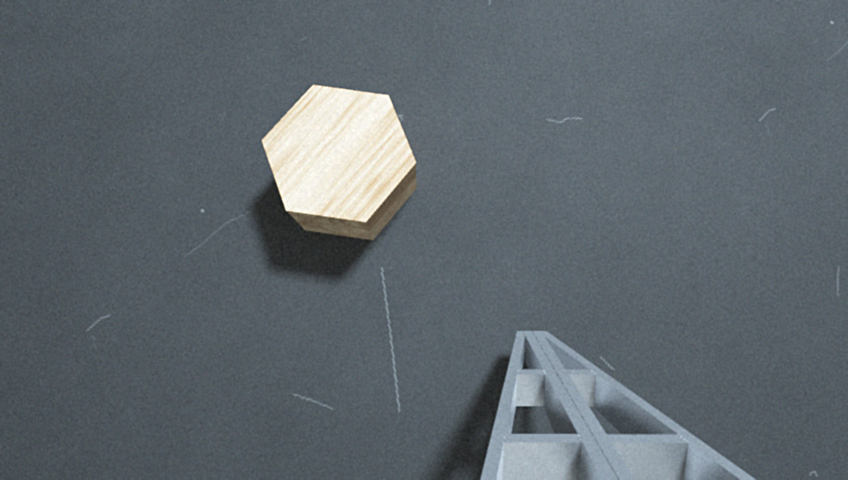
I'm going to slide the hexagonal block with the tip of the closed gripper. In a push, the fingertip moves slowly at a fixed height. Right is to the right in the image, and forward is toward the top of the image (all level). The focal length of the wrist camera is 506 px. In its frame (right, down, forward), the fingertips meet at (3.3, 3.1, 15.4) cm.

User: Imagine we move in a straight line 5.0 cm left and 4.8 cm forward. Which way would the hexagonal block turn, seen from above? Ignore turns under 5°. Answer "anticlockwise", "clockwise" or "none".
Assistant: none
